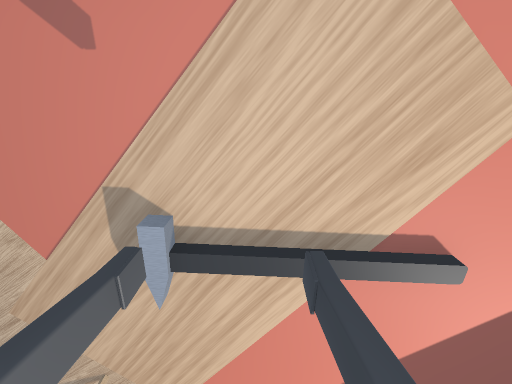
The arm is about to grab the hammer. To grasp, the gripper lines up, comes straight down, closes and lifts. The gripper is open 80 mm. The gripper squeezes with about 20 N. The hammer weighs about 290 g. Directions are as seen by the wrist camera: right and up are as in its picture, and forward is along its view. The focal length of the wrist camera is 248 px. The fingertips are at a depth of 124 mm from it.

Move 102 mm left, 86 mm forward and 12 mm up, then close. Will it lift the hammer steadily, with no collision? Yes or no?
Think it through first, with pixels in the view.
Open fingertips: (70, 219) and (163, 221)
Their height above the table: 7 mm
Way in: a finger hits the hammer at (156, 227).
Answer: No
